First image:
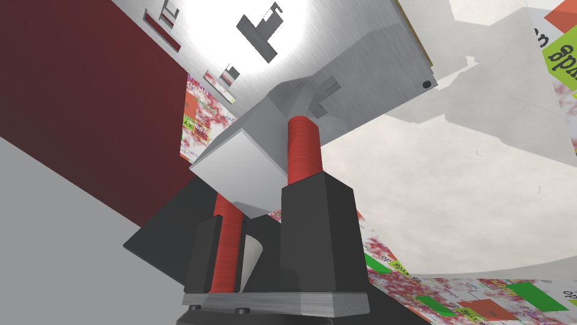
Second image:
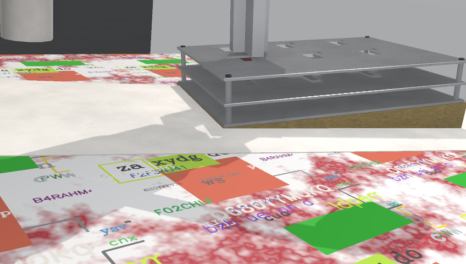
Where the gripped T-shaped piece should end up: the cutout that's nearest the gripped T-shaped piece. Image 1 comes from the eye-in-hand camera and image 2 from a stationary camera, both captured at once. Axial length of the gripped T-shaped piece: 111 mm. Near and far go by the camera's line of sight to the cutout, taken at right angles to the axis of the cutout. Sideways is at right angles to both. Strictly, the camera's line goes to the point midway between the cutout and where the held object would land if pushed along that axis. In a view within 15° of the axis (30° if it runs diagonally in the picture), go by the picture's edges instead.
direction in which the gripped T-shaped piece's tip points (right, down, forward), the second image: [-0.02, 0.93, 0.37]
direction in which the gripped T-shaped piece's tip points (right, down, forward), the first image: [0.27, -0.65, 0.71]
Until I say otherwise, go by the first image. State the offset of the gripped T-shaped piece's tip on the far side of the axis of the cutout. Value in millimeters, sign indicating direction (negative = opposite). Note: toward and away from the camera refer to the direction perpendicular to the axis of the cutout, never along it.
12.2
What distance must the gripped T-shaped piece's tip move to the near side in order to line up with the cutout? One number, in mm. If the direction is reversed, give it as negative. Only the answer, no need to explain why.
12.2
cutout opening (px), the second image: (247, 58)
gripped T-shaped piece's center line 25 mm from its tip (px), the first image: (288, 109)
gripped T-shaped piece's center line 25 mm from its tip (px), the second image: (252, 27)
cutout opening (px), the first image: (319, 93)
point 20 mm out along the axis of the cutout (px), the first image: (314, 105)
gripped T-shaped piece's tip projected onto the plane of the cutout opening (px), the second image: (252, 55)
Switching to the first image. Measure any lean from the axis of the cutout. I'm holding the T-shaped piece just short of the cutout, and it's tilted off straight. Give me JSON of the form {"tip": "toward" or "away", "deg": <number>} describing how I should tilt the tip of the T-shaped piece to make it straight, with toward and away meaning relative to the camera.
{"tip": "toward", "deg": 3.1}
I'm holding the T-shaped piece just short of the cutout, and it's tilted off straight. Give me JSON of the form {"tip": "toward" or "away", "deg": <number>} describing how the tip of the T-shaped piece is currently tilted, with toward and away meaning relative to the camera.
{"tip": "away", "deg": 3.1}
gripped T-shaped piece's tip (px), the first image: (296, 96)
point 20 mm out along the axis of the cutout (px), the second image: (247, 37)
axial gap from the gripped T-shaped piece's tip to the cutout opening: 2.3 mm
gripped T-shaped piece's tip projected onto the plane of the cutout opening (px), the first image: (296, 95)
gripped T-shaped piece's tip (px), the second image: (252, 52)
